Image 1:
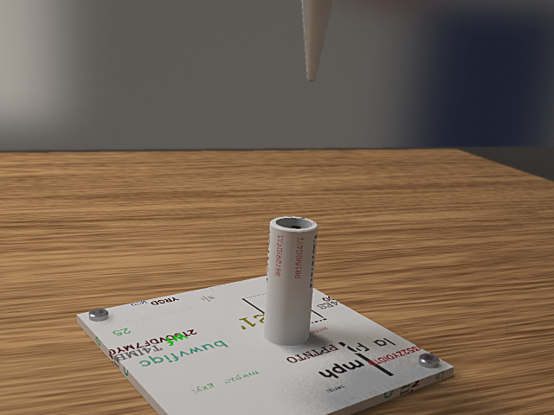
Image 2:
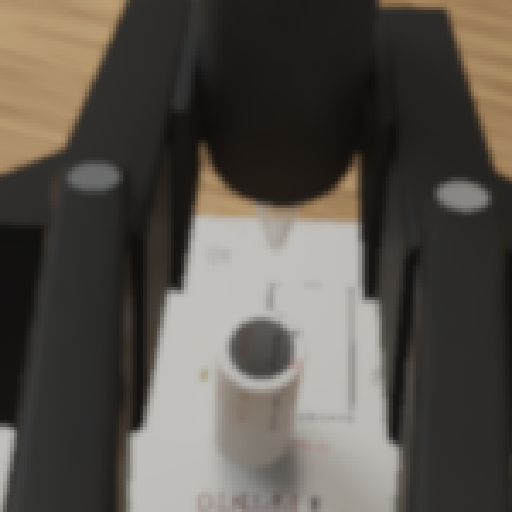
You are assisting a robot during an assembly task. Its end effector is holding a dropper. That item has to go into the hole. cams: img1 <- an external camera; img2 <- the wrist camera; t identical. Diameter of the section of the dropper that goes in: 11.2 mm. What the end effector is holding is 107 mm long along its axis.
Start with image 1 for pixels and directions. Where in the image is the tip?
(311, 80)
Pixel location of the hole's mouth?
(294, 223)
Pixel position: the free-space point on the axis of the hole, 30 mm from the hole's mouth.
(301, 128)
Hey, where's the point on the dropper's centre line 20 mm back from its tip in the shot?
(316, 9)
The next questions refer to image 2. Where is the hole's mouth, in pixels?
(261, 348)
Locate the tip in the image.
(275, 243)
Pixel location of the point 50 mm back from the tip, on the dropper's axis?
(285, 58)
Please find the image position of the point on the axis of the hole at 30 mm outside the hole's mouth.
(271, 269)
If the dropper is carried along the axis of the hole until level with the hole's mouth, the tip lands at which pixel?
(260, 366)
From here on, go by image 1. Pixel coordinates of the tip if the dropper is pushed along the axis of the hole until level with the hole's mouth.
(300, 226)
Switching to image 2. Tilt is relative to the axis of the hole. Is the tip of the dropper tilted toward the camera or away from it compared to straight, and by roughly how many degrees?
Away from the camera, 3°
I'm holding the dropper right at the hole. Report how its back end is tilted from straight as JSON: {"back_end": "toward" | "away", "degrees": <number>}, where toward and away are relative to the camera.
{"back_end": "toward", "degrees": 3}
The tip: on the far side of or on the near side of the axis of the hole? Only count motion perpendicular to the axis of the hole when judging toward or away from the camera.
near side
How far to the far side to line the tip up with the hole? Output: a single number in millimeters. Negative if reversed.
3.2
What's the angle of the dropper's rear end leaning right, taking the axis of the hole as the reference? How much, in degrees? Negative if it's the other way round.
-2
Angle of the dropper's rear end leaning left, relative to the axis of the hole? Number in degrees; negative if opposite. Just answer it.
2
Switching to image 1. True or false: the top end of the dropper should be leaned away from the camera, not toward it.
True
